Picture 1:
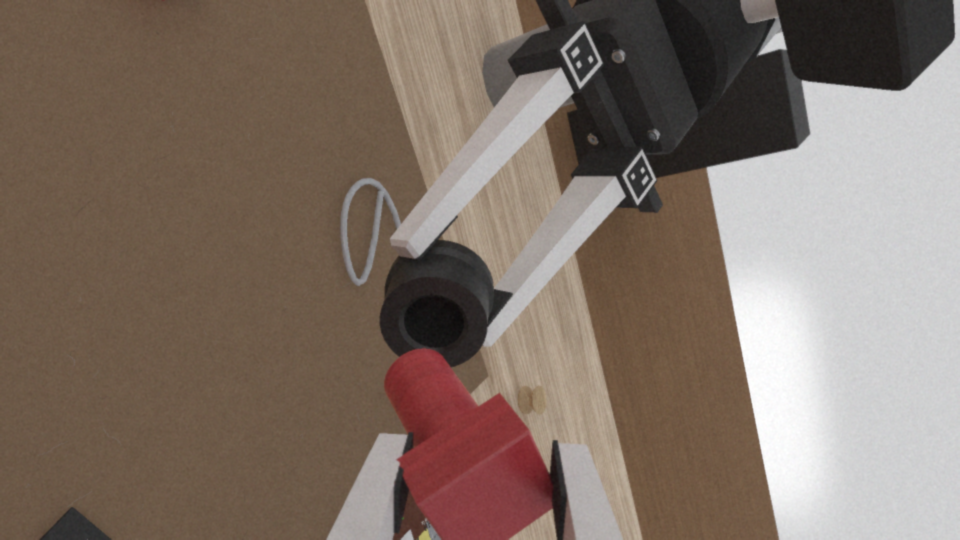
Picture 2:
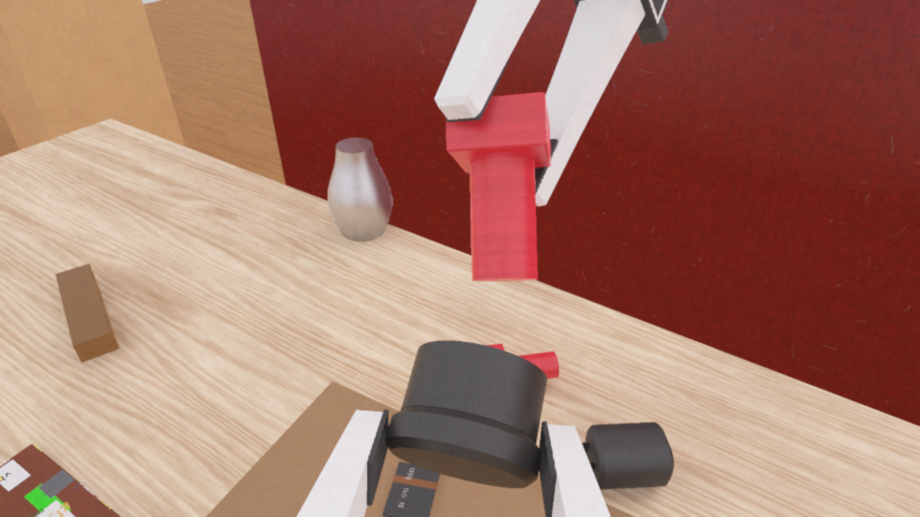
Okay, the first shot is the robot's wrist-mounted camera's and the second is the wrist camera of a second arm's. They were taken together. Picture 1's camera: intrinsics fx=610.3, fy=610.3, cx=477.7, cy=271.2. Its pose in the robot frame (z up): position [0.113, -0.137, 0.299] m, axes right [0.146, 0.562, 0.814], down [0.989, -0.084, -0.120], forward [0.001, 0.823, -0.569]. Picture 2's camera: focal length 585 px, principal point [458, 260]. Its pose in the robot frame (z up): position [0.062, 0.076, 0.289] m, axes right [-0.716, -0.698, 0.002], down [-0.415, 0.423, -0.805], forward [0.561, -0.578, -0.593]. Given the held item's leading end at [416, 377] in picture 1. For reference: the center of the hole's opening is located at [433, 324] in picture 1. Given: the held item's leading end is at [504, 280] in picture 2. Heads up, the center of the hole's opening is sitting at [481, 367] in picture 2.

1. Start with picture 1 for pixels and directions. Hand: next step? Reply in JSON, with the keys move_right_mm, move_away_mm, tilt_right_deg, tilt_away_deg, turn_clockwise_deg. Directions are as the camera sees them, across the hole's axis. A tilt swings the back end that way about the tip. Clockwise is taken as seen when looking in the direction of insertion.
{"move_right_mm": 1.8, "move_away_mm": -0.6, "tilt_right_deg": -27, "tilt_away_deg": 6, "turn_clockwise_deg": 0}
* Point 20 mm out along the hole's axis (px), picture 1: [425, 365]
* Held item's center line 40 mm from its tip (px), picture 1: [484, 485]
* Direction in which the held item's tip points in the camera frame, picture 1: [-0.43, -0.41, 0.81]
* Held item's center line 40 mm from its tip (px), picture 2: [501, 131]
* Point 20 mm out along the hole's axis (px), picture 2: [498, 293]
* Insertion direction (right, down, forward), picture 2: [-0.23, 0.86, -0.46]
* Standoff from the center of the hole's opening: 25.1 mm
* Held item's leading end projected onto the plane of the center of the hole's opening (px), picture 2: [484, 370]
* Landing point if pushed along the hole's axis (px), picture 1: [427, 325]
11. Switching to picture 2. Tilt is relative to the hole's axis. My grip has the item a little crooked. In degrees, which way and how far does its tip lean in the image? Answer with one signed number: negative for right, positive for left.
-14°
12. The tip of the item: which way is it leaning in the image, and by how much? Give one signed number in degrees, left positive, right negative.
-14°
